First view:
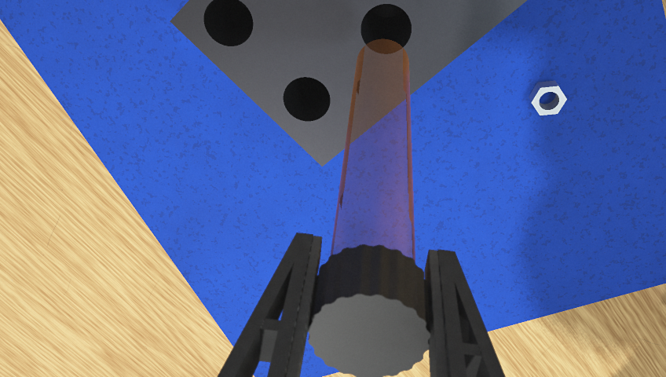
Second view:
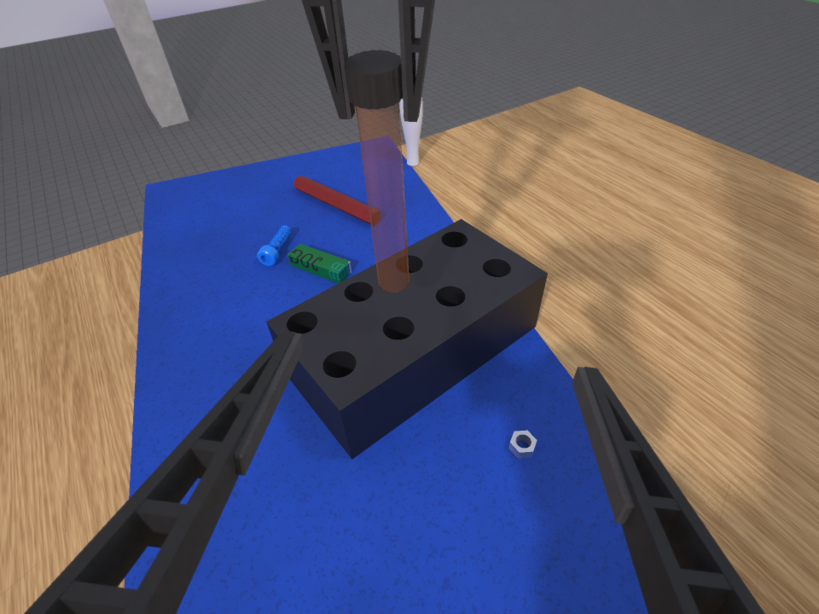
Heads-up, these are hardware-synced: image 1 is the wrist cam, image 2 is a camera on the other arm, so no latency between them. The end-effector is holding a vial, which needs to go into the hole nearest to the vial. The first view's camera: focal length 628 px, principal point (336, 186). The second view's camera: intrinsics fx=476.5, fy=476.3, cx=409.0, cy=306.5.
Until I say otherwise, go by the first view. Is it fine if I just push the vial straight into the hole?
No. Swing the vial's tail end 4 degrees to the near side, pivoting on its tip. Then slide it straight in.
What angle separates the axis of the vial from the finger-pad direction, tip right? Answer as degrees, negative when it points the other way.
0
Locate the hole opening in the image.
(386, 29)
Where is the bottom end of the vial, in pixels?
(382, 62)
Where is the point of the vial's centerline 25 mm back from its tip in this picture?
(380, 101)
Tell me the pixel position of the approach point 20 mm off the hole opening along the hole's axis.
(385, 47)
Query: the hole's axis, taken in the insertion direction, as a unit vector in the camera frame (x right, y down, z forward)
[0.08, -0.50, 0.86]
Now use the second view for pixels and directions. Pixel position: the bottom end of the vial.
(394, 282)
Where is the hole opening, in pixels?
(398, 328)
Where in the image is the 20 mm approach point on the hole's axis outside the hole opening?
(396, 302)
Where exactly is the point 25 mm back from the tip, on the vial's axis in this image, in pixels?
(390, 245)
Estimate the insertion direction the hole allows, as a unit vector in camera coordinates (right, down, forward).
[0.04, 0.70, 0.71]
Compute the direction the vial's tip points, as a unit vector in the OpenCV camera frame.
[0.04, 0.65, 0.76]
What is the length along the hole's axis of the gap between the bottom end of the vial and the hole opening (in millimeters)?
34.4
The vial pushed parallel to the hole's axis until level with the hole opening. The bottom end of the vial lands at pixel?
(397, 327)
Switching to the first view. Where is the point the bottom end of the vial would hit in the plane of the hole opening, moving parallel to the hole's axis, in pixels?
(384, 29)
